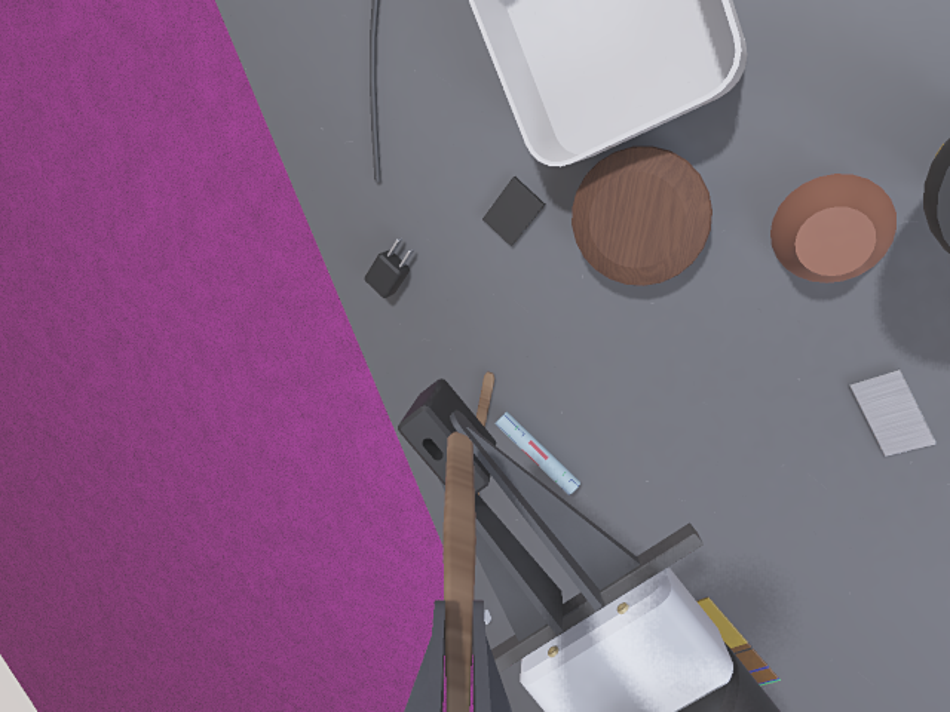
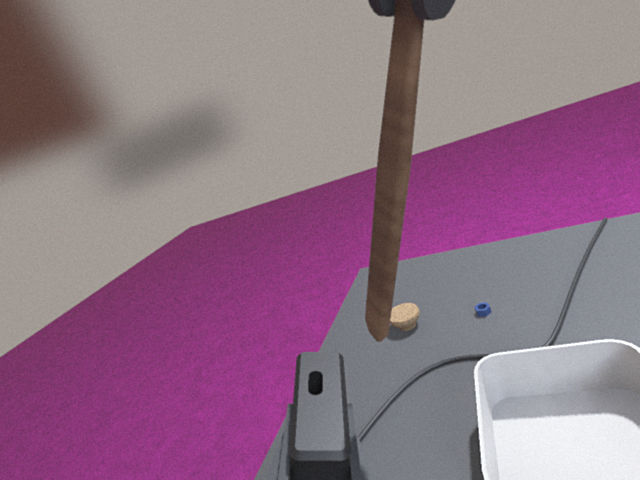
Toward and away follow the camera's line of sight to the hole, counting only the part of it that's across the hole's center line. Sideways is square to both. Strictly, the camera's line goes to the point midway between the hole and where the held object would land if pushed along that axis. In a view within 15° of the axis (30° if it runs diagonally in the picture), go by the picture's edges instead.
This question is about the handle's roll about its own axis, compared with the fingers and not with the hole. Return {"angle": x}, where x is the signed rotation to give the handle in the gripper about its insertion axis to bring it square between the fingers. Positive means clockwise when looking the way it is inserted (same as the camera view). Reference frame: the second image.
{"angle": -22}

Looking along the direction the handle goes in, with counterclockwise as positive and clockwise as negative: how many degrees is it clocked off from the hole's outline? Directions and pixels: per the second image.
28°

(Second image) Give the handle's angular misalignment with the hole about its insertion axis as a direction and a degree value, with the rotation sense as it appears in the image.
anticlockwise 28 deg

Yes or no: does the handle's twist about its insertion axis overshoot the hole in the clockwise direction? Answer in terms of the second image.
No

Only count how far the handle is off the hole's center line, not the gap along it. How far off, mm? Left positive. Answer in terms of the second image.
-17.3 mm

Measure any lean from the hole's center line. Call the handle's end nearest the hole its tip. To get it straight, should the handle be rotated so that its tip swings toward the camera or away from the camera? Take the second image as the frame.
Toward the camera

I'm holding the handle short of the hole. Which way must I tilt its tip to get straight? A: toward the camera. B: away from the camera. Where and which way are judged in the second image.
A

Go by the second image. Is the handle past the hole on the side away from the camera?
Yes

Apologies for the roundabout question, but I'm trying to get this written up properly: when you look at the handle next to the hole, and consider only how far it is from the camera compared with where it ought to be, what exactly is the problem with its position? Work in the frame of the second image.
It's too far from the camera
